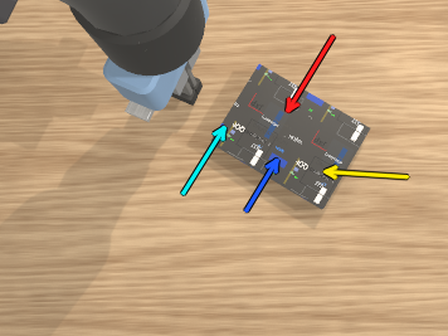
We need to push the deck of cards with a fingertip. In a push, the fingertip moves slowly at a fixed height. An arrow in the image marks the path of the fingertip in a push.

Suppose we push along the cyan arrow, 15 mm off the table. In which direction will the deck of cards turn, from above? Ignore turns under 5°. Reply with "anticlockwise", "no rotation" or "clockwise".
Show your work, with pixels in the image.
The push goes from (183, 193) to (224, 128).
In the image, it goes mostly up.
The center of mass is at (290, 137).
The push's line passes left of the center of mass.
Pushing up, left of the center of mass, turns it clockwise.
Answer: clockwise
